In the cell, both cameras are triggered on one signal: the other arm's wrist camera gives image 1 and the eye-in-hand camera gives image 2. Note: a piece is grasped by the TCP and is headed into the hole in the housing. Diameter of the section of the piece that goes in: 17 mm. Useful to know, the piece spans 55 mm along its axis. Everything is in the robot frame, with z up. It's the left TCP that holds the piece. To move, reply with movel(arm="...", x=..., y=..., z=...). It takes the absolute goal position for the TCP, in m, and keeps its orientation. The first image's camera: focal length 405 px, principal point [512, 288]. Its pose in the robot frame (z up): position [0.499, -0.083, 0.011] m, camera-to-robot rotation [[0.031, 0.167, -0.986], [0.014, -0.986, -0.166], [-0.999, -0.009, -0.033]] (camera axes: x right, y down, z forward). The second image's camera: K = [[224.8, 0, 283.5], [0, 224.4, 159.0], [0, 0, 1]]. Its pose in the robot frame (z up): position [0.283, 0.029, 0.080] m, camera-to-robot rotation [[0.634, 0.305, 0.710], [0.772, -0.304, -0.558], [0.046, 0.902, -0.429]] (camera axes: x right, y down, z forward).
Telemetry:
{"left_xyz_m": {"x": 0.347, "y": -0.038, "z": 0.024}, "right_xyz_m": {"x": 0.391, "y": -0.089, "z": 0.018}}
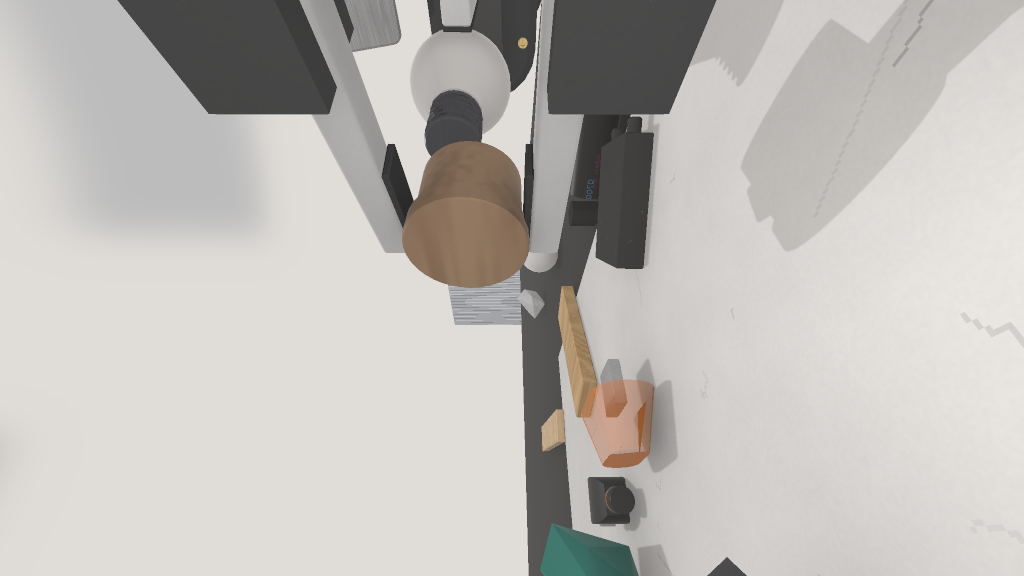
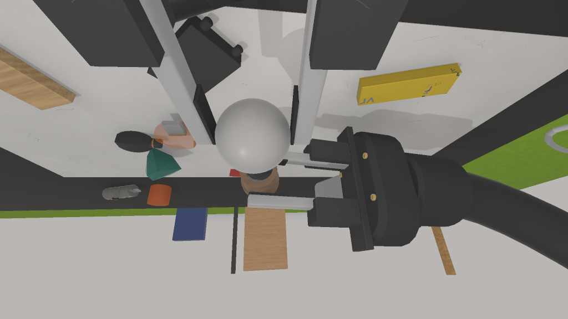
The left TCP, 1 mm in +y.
movel(arm="left", x=0.347, y=-0.037, z=0.024)
